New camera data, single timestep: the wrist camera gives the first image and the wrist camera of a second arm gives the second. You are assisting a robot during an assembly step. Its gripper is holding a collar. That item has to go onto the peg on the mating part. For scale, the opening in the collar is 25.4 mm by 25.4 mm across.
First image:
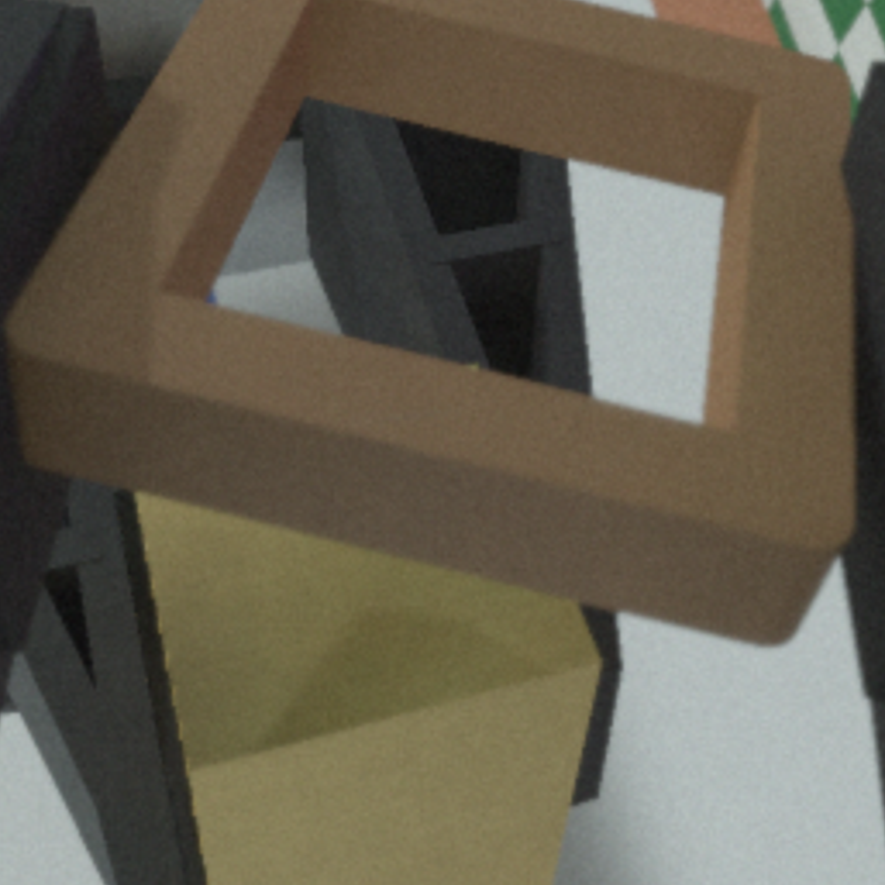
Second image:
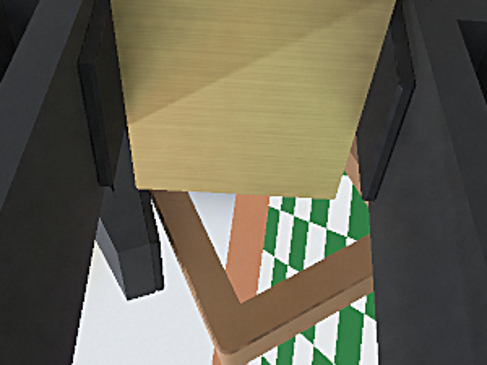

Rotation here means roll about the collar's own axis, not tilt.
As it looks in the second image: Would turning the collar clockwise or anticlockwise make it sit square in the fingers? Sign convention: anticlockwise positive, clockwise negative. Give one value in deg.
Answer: -8.9
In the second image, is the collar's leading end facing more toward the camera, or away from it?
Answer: Toward
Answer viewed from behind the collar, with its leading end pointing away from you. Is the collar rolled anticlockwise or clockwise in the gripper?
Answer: Clockwise
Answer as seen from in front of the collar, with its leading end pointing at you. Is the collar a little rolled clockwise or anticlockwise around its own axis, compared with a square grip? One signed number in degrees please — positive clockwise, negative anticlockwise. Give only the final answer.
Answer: -8.9
